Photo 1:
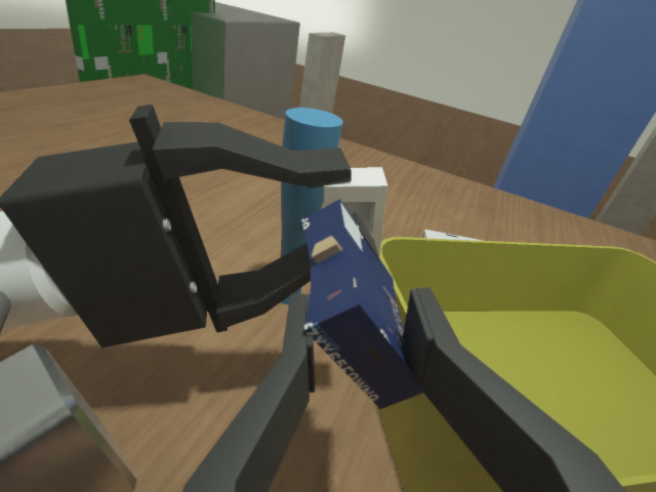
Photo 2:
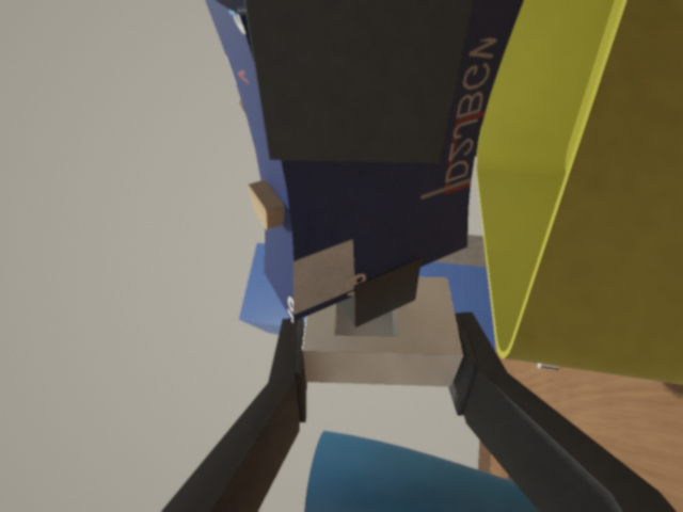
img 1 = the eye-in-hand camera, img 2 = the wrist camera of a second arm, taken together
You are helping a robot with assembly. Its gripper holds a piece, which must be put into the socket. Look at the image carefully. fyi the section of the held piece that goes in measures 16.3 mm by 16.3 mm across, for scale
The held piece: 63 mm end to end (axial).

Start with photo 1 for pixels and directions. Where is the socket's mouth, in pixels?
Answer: [354, 218]

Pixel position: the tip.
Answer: [347, 234]

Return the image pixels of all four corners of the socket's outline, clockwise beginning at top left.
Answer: [335, 202], [375, 201], [372, 234], [334, 234]

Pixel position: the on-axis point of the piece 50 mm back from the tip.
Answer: [364, 328]

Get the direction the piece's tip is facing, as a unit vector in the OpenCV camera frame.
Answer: [-0.06, -0.58, 0.81]

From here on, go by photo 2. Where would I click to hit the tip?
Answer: [367, 292]

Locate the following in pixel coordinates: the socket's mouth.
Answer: [366, 310]

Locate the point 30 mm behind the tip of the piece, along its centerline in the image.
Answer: [370, 186]

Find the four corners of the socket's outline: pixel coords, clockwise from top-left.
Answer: [336, 286], [395, 287], [399, 337], [333, 335]

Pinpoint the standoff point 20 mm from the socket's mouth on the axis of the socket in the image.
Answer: [369, 257]

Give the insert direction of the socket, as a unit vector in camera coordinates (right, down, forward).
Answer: [0.00, 0.71, 0.71]

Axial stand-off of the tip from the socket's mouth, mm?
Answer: 12.0 mm

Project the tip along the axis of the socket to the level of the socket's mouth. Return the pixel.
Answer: [365, 322]

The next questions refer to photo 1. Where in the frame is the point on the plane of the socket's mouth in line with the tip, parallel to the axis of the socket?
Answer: [345, 218]

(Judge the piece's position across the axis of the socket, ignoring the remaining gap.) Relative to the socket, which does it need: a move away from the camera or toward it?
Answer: away

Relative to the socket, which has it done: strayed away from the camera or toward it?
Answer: toward

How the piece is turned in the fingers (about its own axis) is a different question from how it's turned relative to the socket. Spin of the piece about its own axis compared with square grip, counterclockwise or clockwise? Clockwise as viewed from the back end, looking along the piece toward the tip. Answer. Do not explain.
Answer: Counterclockwise

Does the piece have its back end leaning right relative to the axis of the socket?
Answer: Yes

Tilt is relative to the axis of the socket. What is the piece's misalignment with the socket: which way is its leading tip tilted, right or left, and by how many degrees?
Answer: Left, 2 degrees

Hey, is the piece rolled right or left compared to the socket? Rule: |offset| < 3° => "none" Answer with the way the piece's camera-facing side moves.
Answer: Left

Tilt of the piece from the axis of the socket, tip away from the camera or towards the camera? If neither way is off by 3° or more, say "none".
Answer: none
